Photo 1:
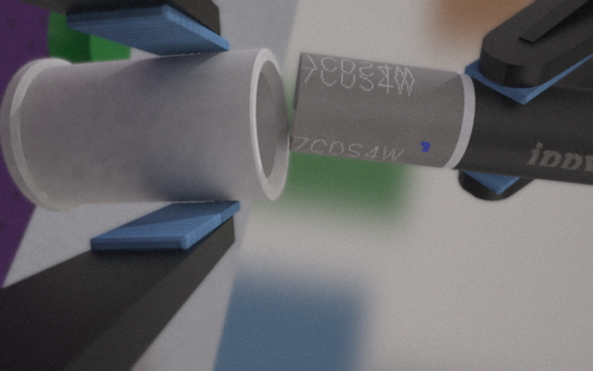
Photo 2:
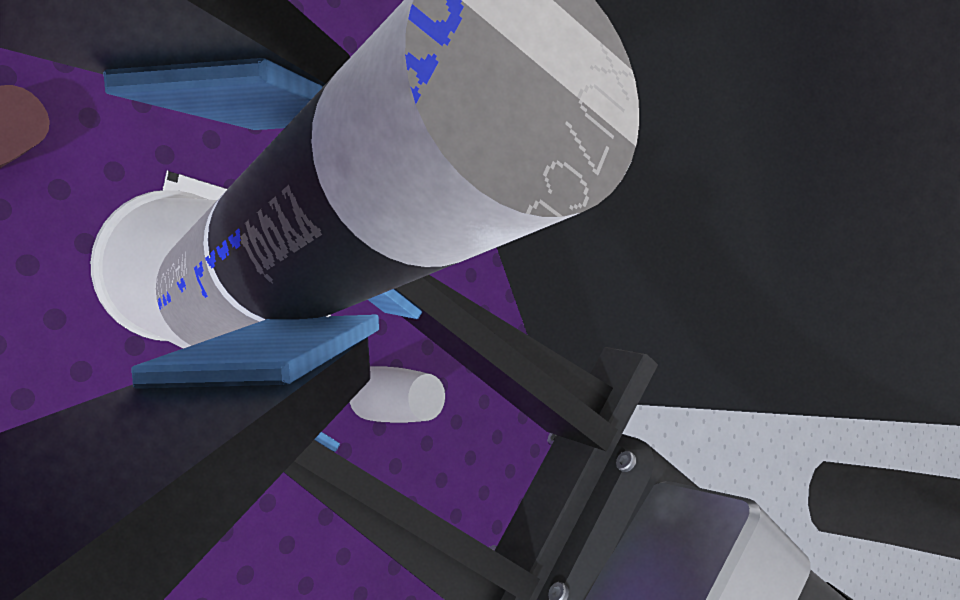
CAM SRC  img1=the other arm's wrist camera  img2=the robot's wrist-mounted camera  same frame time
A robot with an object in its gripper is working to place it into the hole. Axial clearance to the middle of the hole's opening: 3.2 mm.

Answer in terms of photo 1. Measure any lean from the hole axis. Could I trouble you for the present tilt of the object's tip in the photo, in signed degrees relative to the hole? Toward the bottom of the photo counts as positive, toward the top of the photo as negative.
-10°

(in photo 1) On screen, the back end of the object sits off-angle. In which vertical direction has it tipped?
Down

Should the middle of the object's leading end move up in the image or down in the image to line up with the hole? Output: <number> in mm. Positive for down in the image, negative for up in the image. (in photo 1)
4

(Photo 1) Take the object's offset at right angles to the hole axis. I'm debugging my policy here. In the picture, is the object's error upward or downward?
Upward

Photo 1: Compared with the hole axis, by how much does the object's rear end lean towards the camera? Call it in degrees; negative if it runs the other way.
-14

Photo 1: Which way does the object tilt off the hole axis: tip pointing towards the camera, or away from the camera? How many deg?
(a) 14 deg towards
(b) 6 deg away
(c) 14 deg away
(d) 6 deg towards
a

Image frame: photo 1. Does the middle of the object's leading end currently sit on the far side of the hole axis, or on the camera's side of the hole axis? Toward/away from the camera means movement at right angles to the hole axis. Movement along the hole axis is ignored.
Far side
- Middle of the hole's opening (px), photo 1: [273, 125]
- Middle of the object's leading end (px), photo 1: [295, 102]
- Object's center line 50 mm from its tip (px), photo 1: [529, 130]
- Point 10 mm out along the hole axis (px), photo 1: [324, 122]
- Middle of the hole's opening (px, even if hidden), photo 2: [260, 288]
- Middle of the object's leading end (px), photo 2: [222, 291]
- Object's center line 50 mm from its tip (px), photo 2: [337, 212]
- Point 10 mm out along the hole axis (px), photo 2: [286, 295]
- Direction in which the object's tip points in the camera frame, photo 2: [-0.52, 0.16, 0.84]
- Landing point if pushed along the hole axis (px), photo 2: [214, 288]
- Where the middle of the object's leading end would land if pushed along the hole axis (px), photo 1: [280, 103]
